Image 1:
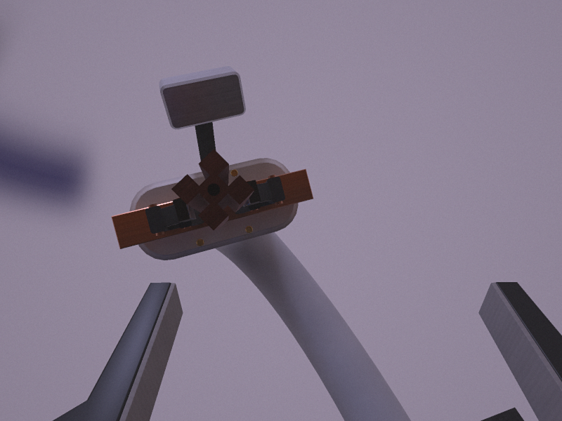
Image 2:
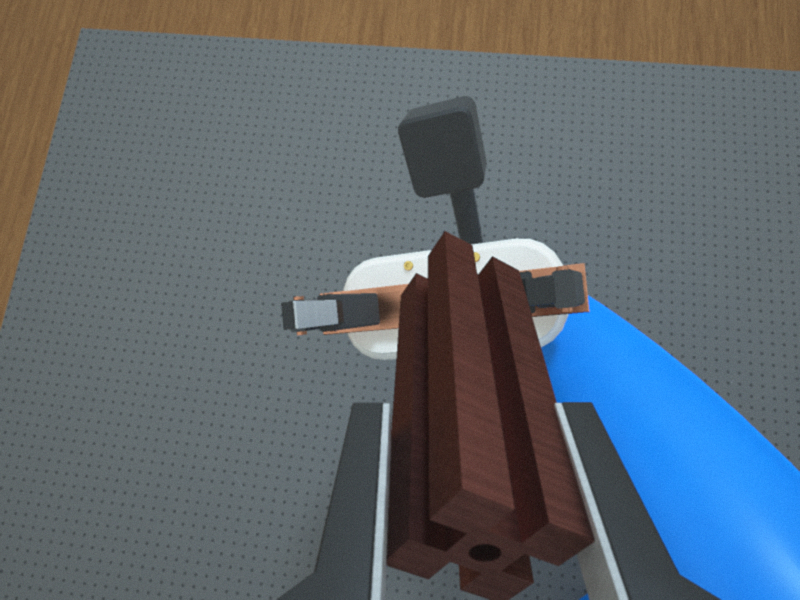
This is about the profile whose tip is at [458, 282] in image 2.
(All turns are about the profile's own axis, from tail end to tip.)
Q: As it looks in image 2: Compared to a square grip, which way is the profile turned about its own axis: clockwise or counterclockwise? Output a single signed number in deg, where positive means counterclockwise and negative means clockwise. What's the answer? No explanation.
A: -30
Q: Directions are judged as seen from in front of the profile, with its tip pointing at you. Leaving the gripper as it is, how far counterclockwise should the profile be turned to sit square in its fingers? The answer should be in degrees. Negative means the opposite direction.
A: -30
